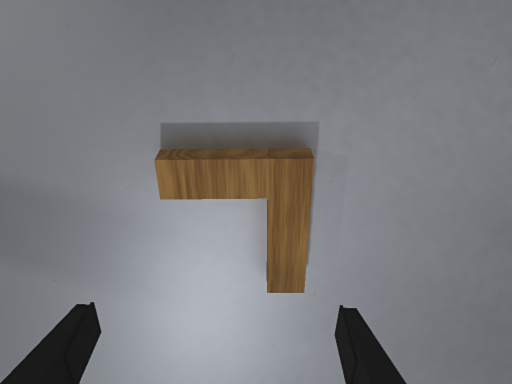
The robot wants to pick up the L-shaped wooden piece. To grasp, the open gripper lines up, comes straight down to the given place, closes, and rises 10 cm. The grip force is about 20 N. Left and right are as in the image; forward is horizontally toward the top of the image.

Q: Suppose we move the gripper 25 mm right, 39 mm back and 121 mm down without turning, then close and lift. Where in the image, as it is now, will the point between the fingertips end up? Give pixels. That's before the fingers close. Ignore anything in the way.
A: (275, 214)

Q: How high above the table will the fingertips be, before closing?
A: 5 mm

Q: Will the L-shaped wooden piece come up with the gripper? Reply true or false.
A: true
